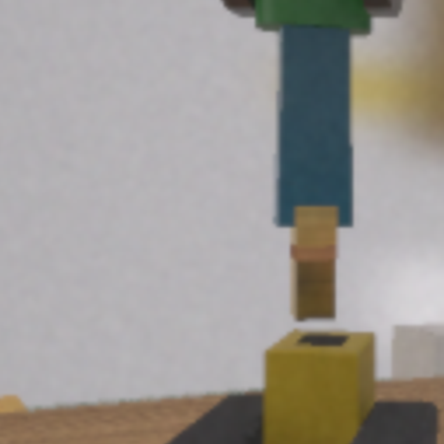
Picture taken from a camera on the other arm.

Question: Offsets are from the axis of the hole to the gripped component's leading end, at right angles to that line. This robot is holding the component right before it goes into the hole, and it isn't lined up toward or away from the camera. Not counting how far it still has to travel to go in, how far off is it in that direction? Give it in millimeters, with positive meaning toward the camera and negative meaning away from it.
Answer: -5 mm

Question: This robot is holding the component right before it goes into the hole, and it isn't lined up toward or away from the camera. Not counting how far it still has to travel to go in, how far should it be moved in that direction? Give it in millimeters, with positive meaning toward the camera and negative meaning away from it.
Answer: +5 mm

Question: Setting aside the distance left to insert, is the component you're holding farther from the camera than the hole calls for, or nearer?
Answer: Farther

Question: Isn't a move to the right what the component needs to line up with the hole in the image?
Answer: Yes
